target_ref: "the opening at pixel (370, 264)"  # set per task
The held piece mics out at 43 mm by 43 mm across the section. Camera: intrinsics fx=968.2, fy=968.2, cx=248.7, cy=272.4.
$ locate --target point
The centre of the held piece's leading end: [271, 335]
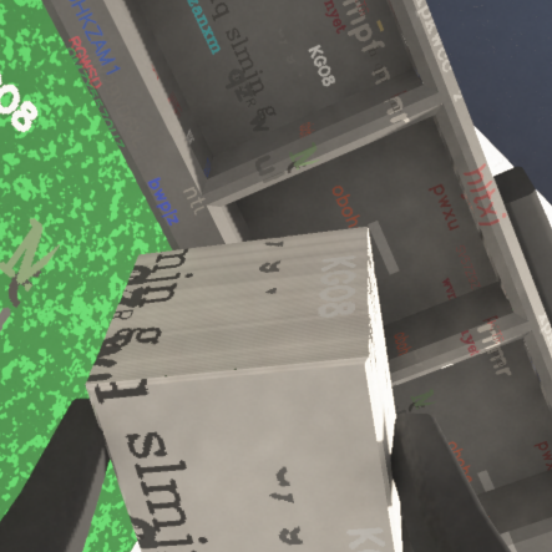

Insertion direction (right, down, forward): [0.04, -0.38, 0.92]
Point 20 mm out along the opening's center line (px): [378, 306]
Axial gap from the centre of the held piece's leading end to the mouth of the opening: 7.9 mm
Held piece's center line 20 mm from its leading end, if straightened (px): [269, 386]
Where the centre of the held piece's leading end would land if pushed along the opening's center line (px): [272, 318]

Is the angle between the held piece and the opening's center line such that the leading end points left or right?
Right

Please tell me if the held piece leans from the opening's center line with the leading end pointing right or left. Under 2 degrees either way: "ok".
Right

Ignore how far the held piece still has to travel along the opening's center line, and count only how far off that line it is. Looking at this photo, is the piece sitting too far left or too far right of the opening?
It's sitting too far left.

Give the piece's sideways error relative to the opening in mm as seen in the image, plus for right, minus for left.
-20.1 mm

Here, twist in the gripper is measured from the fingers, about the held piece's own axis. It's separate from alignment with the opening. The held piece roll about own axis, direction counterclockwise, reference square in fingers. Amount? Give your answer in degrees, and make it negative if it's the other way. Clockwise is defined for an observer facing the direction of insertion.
14

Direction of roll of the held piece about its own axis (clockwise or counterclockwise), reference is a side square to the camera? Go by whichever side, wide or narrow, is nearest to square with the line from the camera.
Counterclockwise

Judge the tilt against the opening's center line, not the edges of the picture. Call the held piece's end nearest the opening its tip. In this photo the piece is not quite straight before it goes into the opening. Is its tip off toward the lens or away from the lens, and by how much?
Toward the lens, 7°

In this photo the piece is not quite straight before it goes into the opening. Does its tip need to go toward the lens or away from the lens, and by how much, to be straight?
Away from the lens, 7°

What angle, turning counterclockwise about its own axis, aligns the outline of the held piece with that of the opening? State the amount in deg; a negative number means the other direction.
15

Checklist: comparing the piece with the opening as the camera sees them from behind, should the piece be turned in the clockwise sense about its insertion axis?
No

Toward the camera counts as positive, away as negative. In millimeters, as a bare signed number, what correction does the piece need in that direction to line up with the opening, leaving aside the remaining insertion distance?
10.4
